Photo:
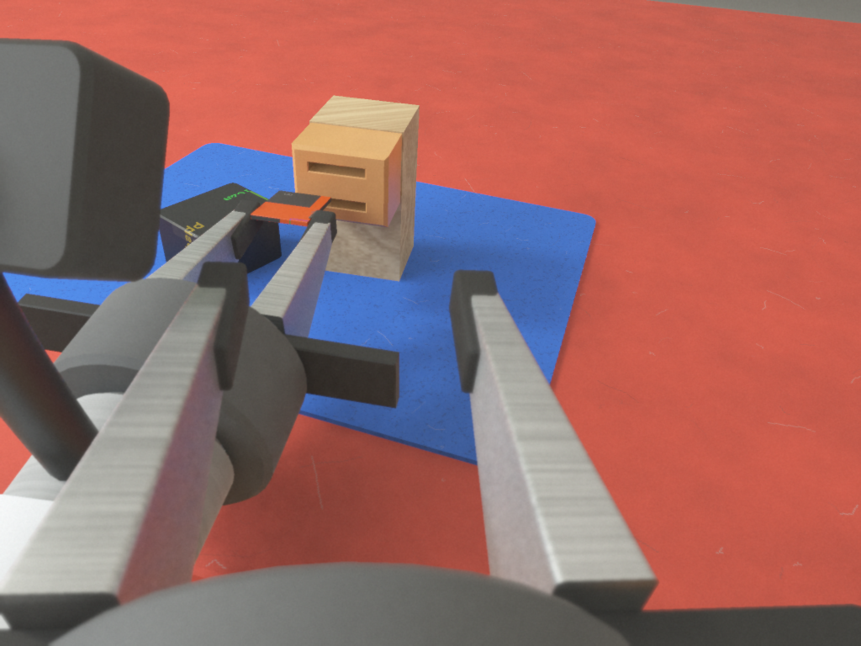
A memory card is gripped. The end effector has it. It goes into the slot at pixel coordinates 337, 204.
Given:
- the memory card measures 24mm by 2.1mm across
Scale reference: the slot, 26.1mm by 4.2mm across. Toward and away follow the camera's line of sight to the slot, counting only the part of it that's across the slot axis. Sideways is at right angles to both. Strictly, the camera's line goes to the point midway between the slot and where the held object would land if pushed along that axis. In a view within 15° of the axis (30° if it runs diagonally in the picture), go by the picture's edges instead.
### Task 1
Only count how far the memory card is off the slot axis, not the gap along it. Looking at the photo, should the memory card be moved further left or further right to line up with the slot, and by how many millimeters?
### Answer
Further right, 13.7 mm
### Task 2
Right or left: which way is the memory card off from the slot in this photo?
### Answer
It's off to the left.
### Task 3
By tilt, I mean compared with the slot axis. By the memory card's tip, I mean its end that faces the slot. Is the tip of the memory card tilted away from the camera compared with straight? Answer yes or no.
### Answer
yes
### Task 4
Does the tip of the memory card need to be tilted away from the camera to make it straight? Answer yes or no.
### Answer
no
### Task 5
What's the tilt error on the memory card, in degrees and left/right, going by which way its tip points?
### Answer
4° right
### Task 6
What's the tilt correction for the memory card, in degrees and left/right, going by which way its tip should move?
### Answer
4° left
